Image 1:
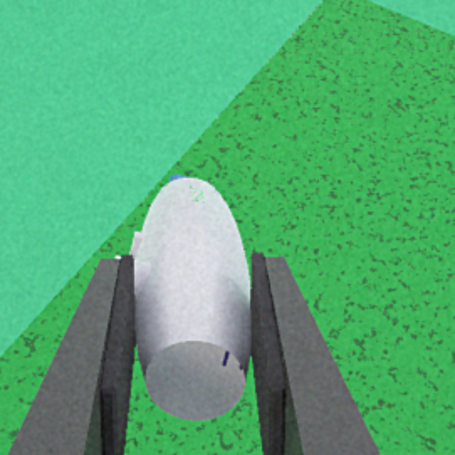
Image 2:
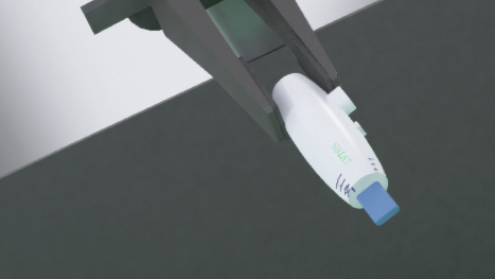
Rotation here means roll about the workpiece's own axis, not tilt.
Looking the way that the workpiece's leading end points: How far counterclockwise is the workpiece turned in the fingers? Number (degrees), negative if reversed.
-14
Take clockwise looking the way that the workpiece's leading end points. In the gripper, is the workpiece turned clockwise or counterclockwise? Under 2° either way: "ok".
Clockwise
